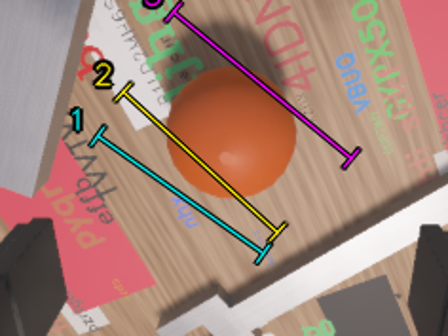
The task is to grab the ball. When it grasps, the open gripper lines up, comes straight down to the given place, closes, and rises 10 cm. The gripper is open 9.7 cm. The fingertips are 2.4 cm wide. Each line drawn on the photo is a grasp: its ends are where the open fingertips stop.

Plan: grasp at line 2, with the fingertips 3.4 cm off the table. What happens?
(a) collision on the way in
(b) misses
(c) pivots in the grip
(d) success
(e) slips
d
